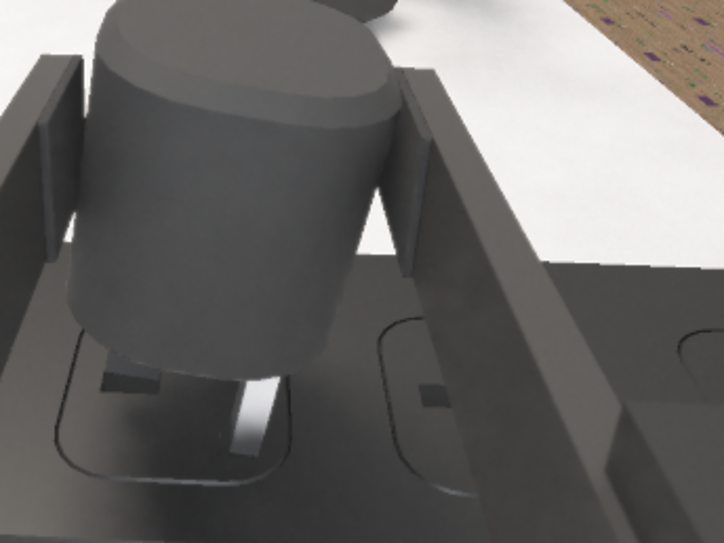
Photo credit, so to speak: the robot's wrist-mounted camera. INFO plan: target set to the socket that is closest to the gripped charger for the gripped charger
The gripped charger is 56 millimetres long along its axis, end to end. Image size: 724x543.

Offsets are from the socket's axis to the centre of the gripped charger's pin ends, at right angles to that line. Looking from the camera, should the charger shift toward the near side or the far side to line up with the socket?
Far side
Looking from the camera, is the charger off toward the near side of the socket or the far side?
Near side
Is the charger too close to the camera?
Yes.
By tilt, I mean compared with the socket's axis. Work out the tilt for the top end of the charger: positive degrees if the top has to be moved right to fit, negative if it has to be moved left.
-9°
